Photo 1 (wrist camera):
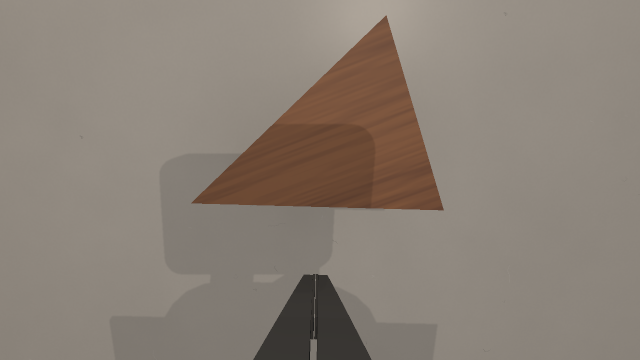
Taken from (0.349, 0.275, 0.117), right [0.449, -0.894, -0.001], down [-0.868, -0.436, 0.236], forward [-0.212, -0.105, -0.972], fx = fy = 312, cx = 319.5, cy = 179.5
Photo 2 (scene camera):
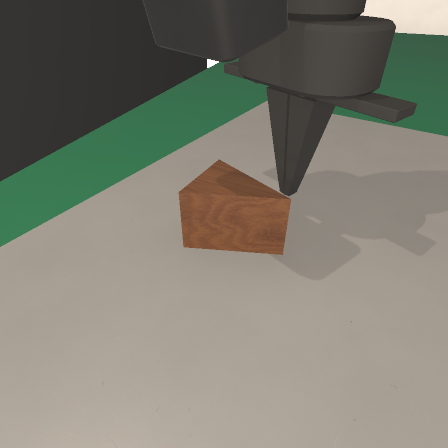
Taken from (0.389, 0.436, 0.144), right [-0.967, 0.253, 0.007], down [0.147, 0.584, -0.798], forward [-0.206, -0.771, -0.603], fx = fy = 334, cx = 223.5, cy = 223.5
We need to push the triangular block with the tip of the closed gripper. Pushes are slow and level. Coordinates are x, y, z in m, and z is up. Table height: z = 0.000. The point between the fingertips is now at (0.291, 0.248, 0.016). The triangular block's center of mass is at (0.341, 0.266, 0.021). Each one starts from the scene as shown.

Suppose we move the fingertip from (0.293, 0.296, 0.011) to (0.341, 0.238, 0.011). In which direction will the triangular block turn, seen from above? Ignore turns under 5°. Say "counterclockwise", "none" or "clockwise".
counterclockwise

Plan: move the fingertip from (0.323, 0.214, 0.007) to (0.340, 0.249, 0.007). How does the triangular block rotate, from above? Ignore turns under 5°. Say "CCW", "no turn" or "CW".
CCW

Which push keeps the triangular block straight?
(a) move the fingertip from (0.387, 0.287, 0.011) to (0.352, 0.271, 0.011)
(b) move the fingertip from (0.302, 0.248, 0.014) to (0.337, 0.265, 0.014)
(b)

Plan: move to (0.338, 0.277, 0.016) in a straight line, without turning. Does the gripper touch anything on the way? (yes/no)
yes
